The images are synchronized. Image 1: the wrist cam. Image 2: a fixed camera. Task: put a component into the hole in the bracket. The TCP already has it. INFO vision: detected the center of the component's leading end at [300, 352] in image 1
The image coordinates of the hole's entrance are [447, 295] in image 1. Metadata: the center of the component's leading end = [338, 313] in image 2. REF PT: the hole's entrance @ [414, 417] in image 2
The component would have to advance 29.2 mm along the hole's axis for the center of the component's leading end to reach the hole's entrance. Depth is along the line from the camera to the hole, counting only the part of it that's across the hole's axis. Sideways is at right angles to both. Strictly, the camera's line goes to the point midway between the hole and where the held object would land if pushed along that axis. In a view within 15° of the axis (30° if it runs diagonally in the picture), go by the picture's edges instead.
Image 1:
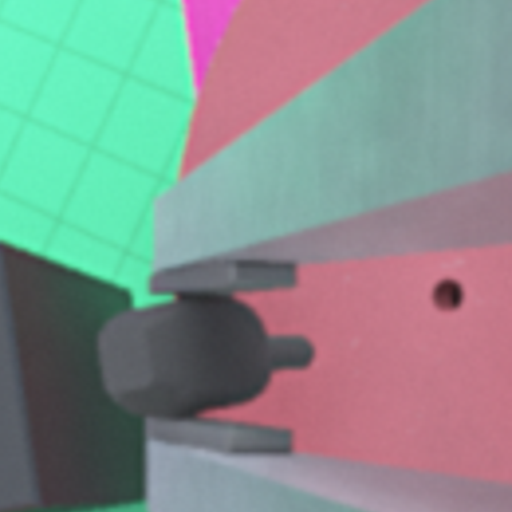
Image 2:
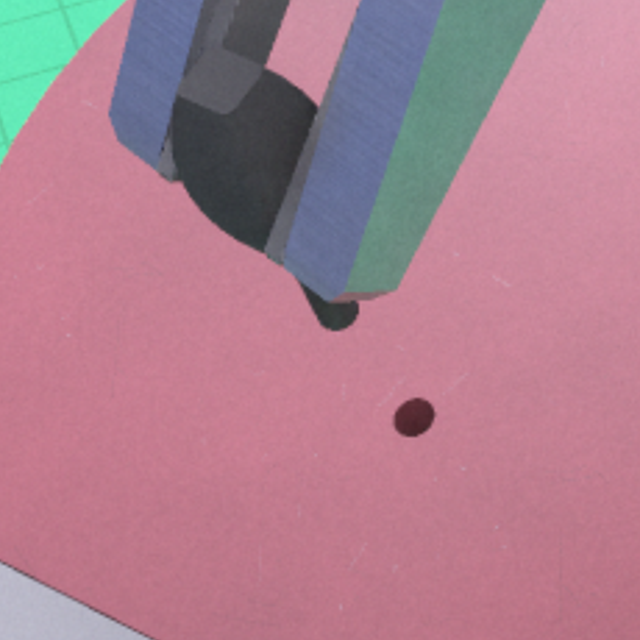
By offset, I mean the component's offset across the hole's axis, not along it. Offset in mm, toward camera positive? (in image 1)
-2 mm
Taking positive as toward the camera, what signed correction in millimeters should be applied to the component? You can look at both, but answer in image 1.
+2 mm
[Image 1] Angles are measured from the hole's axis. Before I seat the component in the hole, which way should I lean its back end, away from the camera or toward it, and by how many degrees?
Away from the camera, by 4 degrees.
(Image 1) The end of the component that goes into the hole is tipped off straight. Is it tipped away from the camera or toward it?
away
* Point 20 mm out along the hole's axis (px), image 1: [365, 286]
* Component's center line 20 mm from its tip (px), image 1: [199, 356]
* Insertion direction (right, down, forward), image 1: [0.62, 0.01, 0.78]
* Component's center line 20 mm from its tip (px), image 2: [267, 174]
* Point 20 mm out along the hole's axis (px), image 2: [340, 306]
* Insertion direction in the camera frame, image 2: [0.31, 0.54, 0.78]
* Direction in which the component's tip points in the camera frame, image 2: [0.25, 0.57, 0.79]
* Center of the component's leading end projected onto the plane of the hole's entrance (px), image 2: [448, 478]
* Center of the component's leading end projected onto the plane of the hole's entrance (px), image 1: [427, 356]
